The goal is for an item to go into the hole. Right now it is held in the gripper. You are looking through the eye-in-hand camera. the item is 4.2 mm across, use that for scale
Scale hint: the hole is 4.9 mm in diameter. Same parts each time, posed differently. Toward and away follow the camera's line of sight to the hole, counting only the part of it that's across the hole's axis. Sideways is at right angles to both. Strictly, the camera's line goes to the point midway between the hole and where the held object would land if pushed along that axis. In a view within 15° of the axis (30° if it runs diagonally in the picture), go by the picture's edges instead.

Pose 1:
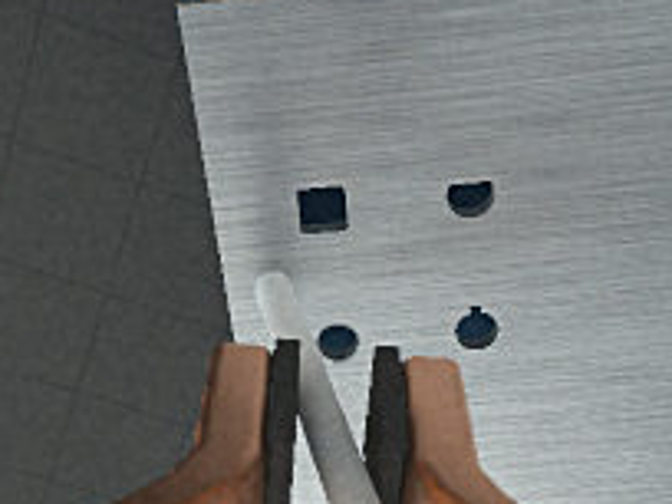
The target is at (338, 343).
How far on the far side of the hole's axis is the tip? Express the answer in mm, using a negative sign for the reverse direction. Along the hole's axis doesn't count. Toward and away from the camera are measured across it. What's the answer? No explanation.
-7.4
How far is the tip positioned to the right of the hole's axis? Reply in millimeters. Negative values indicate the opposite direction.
-7.9
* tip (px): (272, 287)
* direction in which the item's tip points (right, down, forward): [-0.22, -0.52, 0.83]

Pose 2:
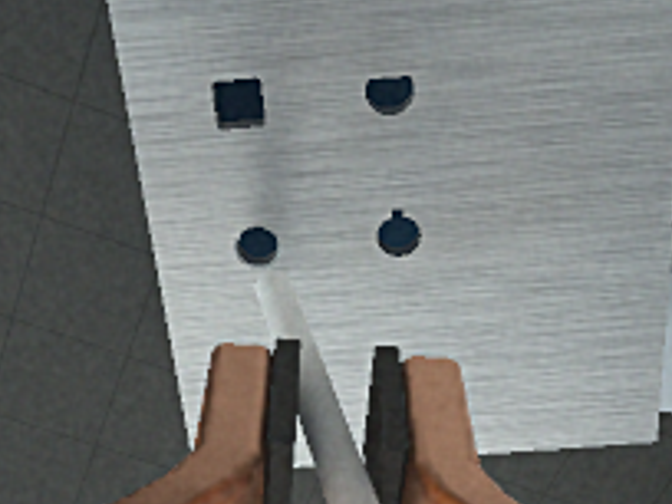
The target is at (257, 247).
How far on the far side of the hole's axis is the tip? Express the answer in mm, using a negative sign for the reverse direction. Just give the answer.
2.6
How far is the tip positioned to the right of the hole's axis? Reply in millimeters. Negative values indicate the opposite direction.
2.3
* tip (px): (273, 286)
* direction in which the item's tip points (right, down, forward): [-0.22, -0.52, 0.83]

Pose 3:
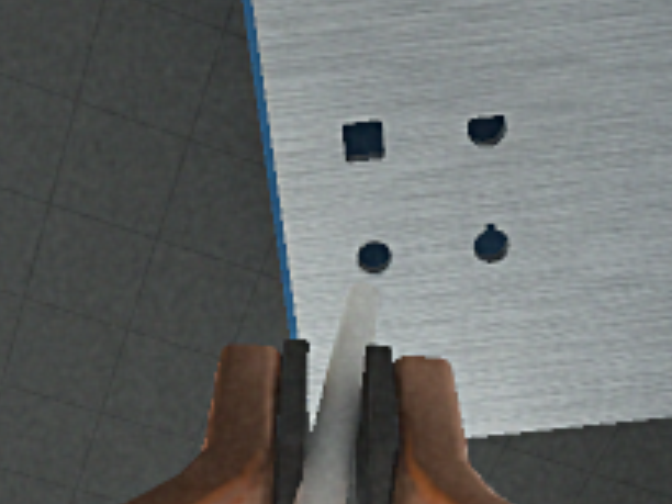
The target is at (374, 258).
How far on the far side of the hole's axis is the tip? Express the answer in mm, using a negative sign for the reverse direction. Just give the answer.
-7.4
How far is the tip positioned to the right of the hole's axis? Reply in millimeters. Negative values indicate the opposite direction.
-2.1
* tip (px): (363, 298)
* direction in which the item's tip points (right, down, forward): [0.11, -0.47, 0.88]

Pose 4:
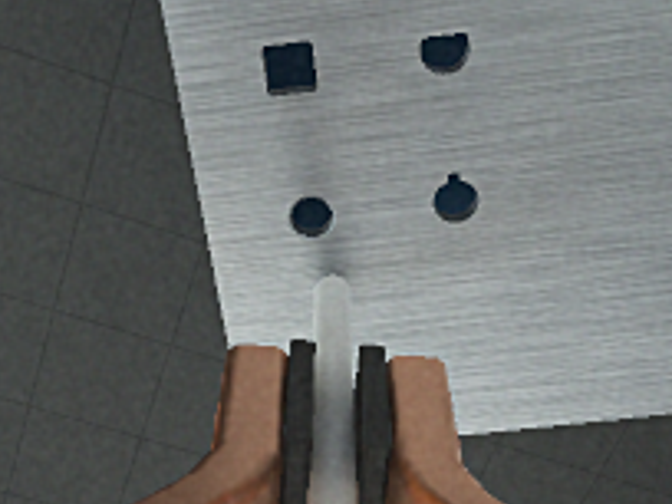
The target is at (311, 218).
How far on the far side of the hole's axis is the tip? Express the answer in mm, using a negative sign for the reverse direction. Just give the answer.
8.1
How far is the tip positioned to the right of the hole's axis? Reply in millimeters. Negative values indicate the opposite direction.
2.6
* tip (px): (332, 291)
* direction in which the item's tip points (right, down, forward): [0.00, -0.50, 0.87]

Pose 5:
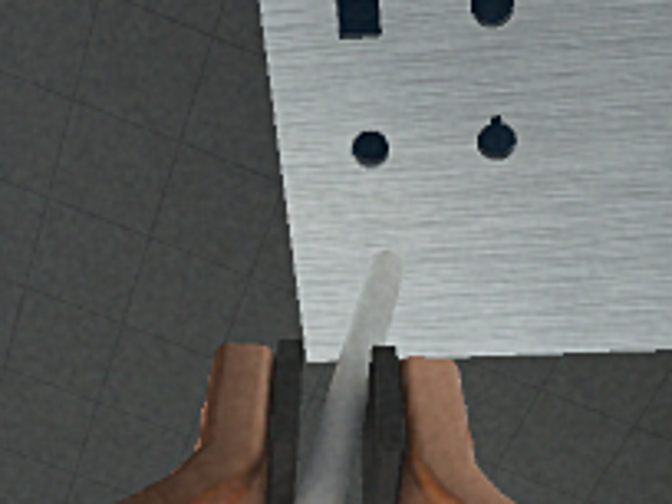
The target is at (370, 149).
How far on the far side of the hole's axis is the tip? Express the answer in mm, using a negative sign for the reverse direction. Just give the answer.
4.2
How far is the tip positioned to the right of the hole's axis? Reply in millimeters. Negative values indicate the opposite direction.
4.7
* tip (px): (386, 266)
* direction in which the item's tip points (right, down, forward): [0.20, -0.63, 0.75]

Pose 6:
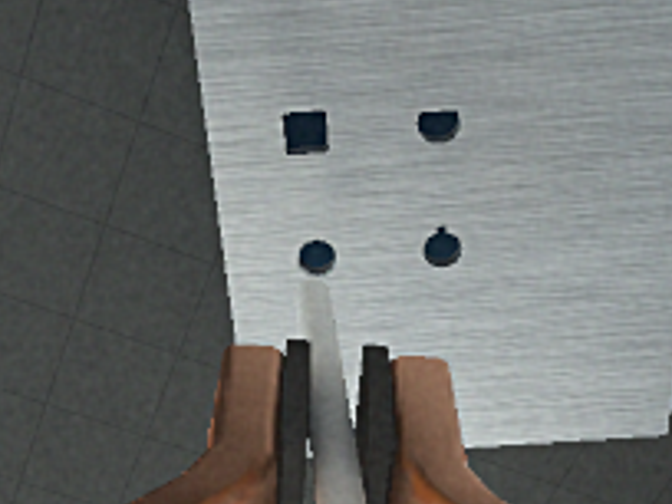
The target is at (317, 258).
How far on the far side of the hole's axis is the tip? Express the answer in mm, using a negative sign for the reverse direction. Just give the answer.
-3.7
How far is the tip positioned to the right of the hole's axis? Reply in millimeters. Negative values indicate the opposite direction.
-0.4
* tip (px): (312, 294)
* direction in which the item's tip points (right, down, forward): [-0.07, -0.48, 0.87]

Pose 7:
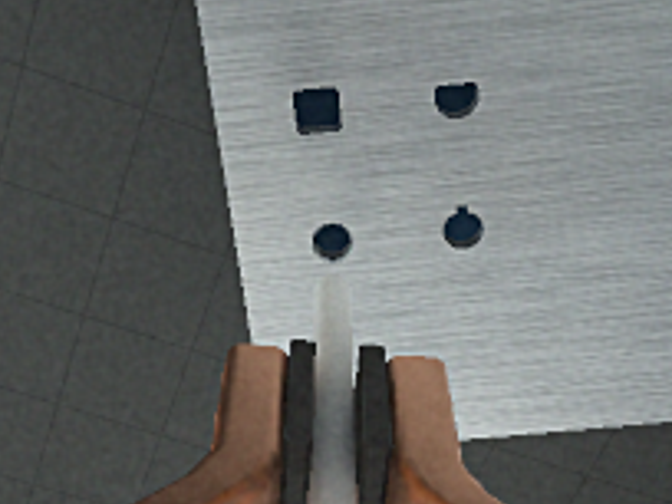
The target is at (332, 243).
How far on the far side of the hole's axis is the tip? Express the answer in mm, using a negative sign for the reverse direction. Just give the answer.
0.0
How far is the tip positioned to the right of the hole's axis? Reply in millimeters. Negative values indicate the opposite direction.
0.0
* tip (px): (332, 291)
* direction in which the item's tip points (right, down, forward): [0.00, -0.51, 0.86]

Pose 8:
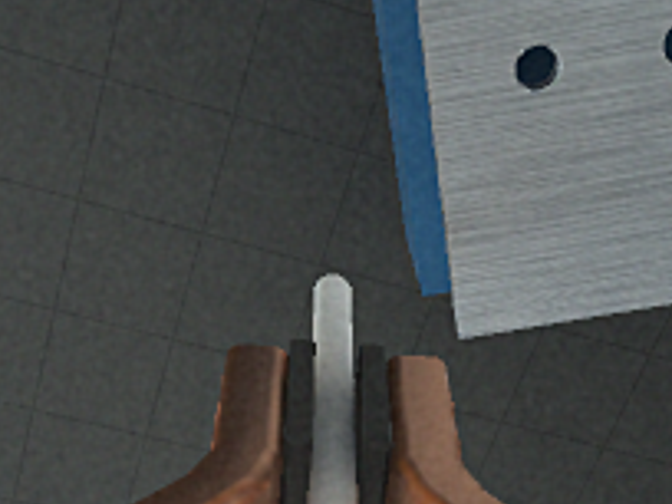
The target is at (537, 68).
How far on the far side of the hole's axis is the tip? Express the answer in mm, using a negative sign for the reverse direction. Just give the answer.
13.4
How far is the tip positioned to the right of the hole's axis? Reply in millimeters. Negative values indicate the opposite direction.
-30.3
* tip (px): (332, 291)
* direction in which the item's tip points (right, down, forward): [0.00, -0.51, 0.86]
